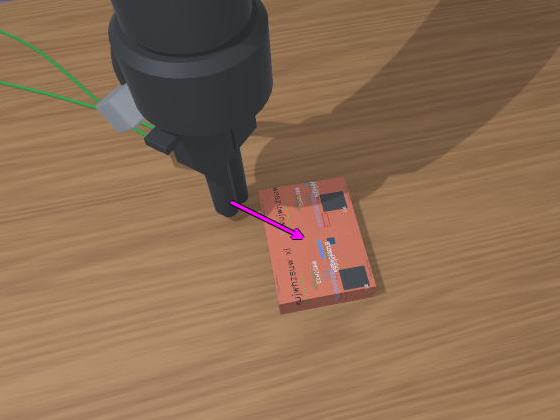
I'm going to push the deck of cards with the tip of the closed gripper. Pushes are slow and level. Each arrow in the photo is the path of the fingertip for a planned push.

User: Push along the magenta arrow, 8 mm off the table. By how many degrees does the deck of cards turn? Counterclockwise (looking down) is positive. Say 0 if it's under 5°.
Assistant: -24
